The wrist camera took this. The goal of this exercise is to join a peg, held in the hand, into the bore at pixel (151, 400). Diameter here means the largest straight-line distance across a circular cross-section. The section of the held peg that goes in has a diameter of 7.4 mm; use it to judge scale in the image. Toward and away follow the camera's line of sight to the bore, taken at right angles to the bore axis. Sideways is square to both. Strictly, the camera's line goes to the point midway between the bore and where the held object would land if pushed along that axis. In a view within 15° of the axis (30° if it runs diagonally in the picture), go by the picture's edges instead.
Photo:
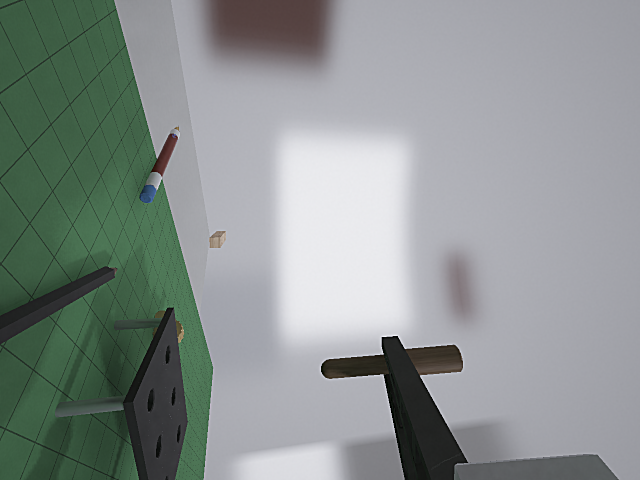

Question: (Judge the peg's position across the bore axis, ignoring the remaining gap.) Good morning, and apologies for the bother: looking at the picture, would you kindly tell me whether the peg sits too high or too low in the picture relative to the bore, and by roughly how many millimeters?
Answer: Too high, by 4.9 mm
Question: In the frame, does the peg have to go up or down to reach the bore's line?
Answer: It has to go down in the frame.
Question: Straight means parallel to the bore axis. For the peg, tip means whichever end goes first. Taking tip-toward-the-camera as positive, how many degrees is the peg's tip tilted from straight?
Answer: -14 degrees
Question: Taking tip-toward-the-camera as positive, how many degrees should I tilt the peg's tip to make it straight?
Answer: 14 degrees
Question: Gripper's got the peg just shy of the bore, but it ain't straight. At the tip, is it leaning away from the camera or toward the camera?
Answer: Away
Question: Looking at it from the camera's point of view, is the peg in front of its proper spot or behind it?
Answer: front
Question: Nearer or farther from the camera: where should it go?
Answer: farther
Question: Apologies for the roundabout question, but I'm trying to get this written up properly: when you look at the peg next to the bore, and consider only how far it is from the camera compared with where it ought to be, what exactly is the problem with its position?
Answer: It's too close to the camera
